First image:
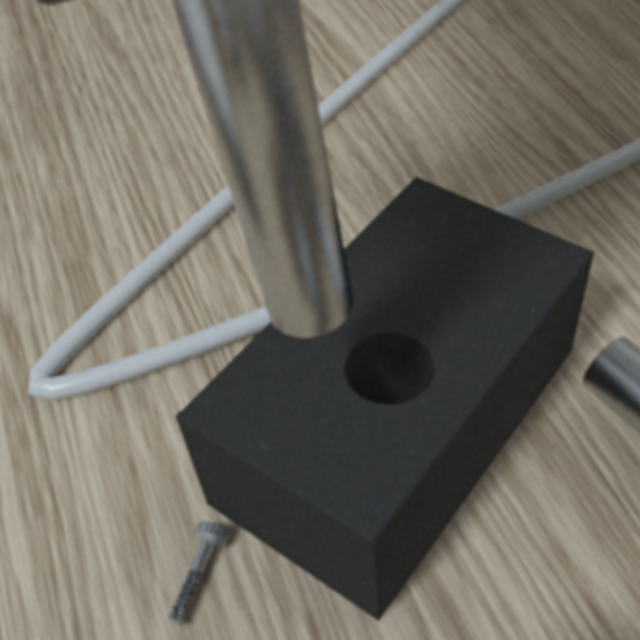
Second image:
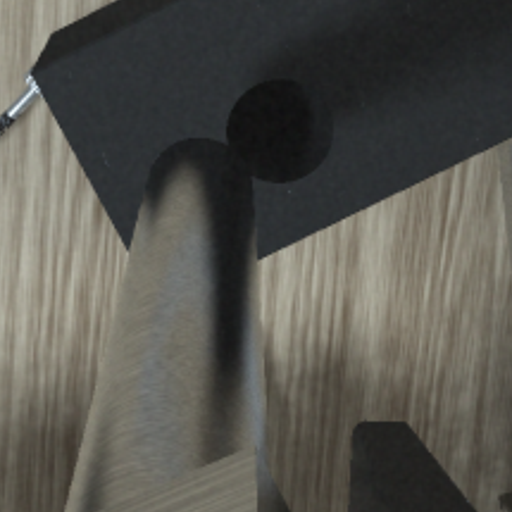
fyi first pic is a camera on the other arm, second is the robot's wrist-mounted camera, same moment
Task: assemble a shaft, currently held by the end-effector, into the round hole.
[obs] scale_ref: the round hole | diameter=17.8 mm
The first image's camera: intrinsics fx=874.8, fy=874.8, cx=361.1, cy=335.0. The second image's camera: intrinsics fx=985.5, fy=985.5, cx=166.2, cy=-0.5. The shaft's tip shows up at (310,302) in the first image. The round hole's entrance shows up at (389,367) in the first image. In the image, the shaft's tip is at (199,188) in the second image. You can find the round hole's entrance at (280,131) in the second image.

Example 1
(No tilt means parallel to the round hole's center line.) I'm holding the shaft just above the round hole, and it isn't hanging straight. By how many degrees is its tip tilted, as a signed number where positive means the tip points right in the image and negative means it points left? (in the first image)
4°

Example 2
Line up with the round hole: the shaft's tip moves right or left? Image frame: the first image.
right

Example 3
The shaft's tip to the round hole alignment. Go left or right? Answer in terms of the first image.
right

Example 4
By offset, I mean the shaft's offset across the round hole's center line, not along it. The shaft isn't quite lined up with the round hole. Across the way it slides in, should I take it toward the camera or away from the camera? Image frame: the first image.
away

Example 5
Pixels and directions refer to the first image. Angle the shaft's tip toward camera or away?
toward

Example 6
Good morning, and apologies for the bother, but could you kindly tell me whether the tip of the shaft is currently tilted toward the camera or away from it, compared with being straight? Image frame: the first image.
Away
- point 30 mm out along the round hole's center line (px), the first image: (386,259)
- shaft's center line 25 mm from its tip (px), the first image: (283,193)
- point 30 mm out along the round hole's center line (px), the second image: (308,195)
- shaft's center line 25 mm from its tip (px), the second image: (192,265)
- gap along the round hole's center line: 27.1 mm
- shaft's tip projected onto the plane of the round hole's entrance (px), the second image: (192,132)
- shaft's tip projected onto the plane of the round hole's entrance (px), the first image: (322,396)
